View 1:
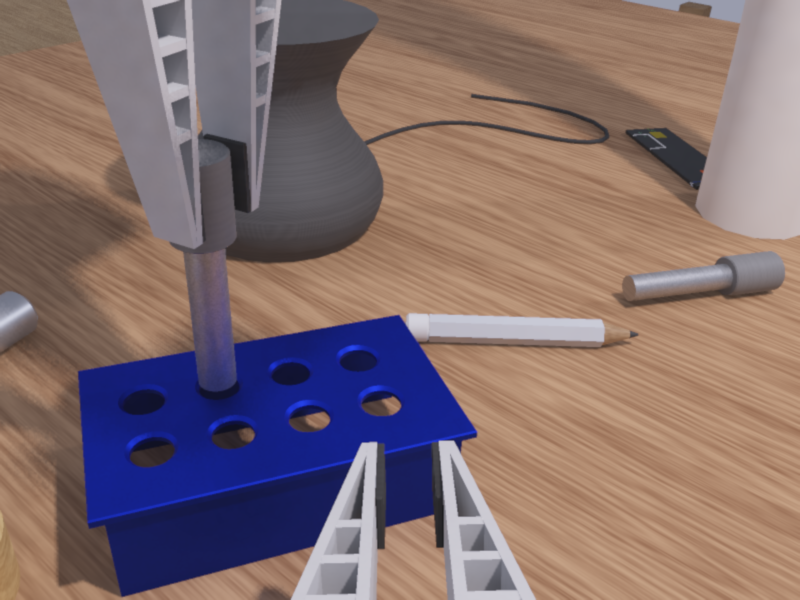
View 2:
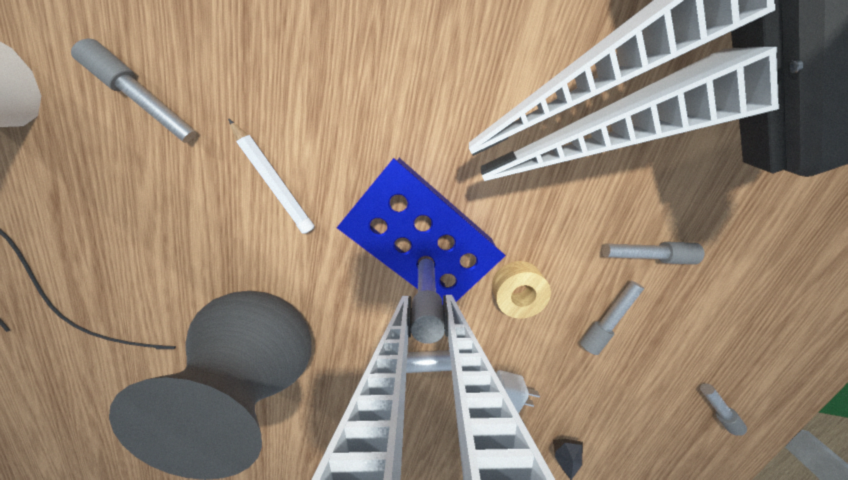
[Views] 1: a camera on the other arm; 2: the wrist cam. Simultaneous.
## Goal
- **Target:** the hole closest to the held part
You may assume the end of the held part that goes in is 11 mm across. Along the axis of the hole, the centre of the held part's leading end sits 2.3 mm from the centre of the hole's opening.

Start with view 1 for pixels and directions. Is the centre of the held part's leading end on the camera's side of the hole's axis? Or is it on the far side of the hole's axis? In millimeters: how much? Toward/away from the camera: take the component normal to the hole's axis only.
Camera's side, 0.3 mm
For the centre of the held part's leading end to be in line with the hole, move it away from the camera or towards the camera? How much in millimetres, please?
Away, 0.3 mm
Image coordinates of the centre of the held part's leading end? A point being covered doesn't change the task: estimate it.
(217, 379)
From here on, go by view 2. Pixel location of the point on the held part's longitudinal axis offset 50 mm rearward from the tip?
(427, 305)
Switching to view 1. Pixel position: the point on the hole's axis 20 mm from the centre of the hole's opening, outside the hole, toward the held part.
(213, 329)
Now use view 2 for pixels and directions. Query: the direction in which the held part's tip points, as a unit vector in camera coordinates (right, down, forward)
[0.00, -0.38, 0.93]
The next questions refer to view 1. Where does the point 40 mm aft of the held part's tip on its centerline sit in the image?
(205, 262)
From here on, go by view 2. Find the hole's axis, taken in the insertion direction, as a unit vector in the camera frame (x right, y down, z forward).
[0.00, -0.38, 0.93]
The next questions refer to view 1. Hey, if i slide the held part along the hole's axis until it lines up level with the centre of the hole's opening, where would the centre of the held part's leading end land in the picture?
(218, 385)
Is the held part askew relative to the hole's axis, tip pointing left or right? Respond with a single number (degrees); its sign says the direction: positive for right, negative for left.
0
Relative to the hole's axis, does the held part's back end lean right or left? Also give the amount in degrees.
0 deg
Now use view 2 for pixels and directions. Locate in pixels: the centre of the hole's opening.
(425, 264)
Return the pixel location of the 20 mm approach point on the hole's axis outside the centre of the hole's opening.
(426, 277)
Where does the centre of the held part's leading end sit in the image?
(426, 265)
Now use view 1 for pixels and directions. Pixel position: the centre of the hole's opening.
(219, 384)
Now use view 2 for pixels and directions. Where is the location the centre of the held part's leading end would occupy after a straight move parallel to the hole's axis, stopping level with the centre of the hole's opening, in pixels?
(426, 264)
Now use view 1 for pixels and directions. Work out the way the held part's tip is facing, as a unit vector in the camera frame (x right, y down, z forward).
[-0.04, 0.84, 0.54]
